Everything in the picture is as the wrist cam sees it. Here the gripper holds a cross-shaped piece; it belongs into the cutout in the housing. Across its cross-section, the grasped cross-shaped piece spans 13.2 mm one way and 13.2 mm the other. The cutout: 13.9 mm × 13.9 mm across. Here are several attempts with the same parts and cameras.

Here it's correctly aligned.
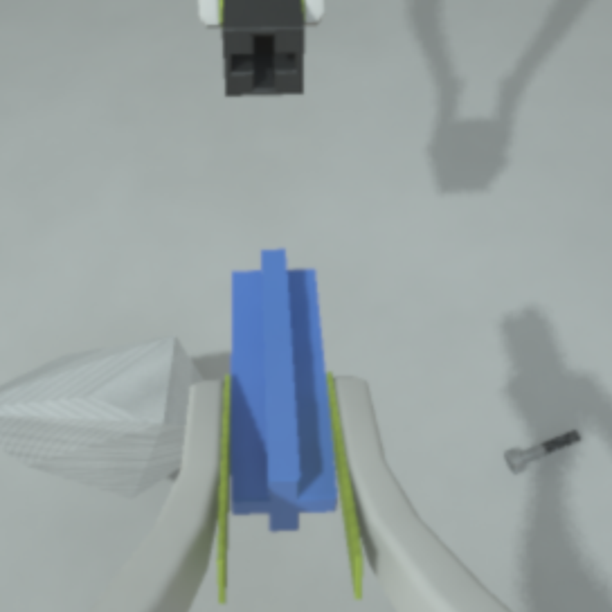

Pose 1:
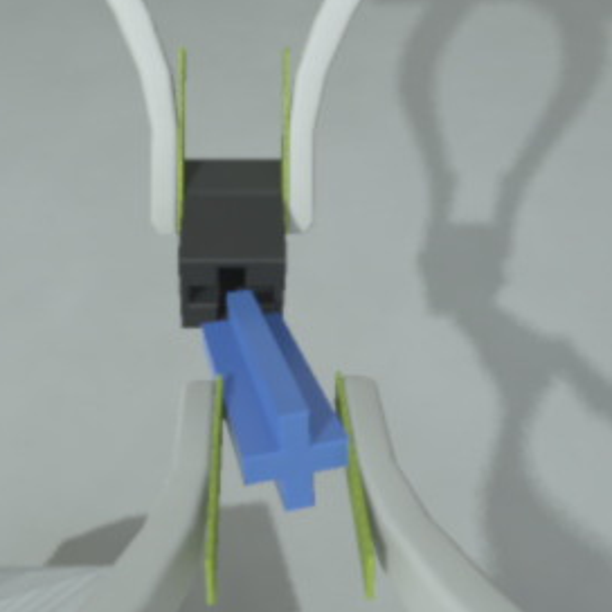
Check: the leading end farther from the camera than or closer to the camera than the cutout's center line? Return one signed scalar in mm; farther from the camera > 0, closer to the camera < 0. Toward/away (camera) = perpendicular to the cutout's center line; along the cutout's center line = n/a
2.8
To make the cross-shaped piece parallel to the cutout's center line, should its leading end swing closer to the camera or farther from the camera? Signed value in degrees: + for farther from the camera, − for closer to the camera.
-26.4
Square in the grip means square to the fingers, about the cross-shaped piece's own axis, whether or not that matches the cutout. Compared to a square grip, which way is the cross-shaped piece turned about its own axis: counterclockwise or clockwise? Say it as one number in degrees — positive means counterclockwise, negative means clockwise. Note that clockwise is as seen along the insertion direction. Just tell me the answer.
2.5
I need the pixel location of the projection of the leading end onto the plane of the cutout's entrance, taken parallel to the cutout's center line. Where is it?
(241, 307)
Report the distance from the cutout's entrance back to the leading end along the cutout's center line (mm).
4.3 mm

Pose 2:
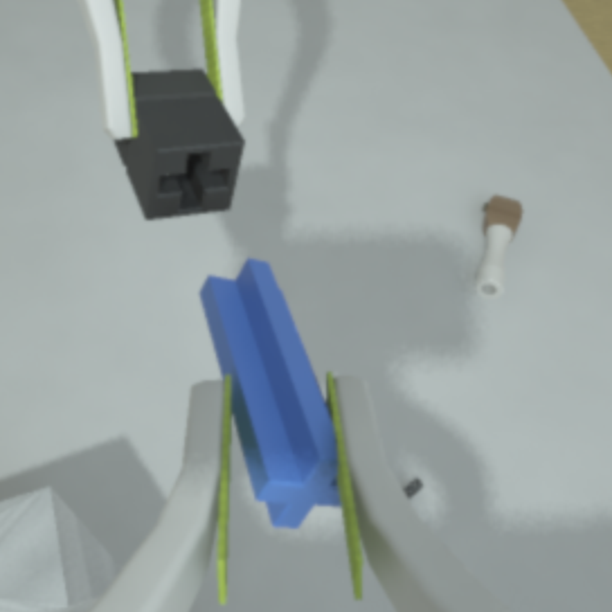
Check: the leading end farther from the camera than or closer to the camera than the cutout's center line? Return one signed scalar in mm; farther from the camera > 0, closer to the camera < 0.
-4.1
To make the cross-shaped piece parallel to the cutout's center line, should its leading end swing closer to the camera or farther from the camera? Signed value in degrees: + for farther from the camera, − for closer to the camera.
-9.7
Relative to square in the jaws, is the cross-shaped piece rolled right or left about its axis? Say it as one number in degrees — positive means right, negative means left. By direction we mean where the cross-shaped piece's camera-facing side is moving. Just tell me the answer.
27.3
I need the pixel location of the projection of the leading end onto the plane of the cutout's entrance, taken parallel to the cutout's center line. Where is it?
(183, 171)
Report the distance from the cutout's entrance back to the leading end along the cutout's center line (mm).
29.8 mm

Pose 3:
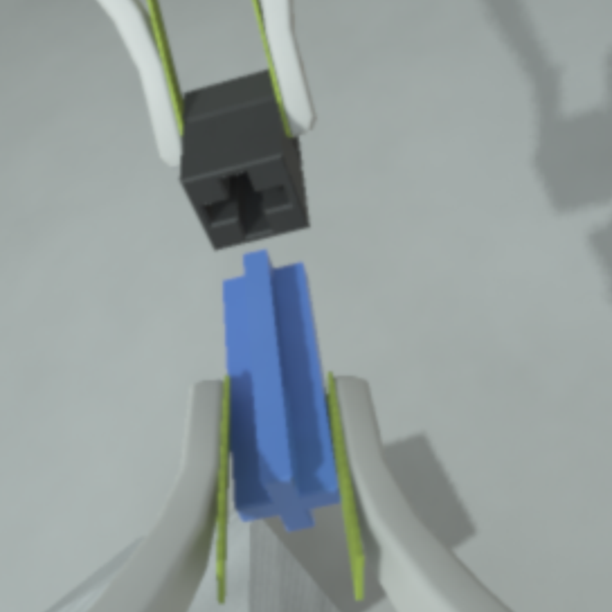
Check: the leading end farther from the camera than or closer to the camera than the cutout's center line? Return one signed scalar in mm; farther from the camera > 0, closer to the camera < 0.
4.2
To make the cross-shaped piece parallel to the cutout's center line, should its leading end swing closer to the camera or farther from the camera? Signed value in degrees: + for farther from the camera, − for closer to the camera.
-0.1
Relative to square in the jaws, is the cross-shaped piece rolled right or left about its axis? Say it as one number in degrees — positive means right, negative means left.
-14.0
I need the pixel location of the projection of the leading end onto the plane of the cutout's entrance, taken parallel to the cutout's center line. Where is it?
(262, 223)
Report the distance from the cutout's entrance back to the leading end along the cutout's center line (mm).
12.2 mm

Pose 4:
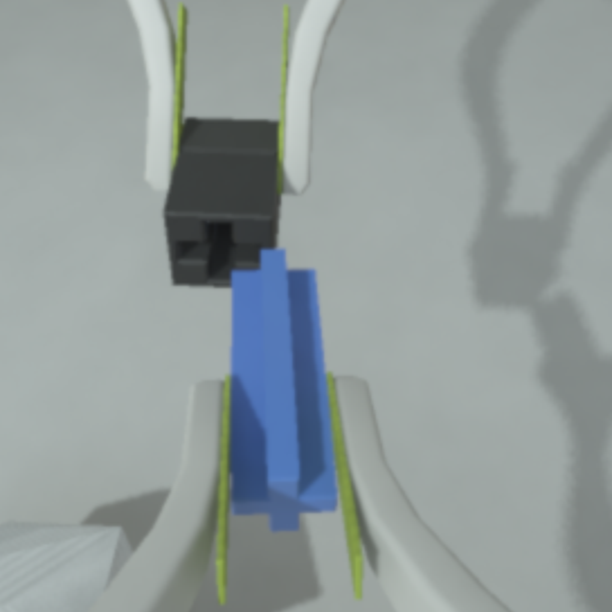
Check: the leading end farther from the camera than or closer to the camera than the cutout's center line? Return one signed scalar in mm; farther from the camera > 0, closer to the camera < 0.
-1.1
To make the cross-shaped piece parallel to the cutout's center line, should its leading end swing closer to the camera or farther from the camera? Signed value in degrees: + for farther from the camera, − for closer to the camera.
-0.6
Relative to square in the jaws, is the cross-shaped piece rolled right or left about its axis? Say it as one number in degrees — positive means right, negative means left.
-0.4
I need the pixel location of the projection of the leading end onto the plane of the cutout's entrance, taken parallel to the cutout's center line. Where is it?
(275, 256)
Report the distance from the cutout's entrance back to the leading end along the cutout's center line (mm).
4.5 mm

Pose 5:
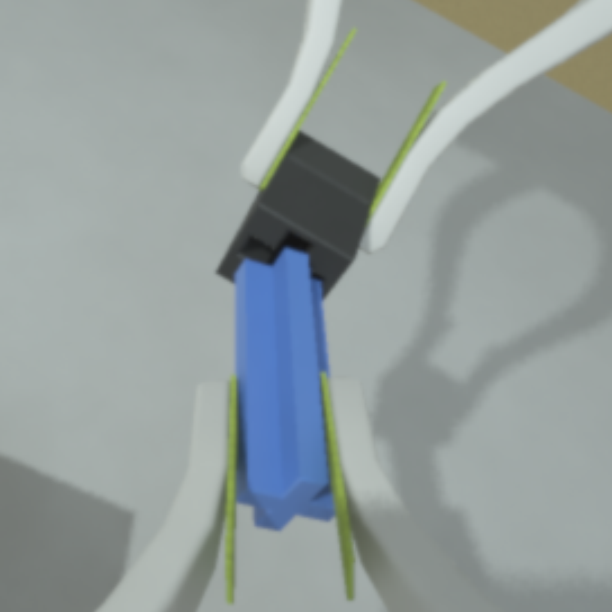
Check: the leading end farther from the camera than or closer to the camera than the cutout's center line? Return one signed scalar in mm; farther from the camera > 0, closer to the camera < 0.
0.0
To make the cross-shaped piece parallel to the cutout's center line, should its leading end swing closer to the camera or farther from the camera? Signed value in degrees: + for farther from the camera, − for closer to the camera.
3.8
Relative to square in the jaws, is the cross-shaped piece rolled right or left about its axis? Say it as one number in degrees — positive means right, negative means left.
25.8
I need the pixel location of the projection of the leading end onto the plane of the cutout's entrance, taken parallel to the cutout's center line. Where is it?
(281, 267)
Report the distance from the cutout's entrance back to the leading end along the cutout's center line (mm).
2.3 mm
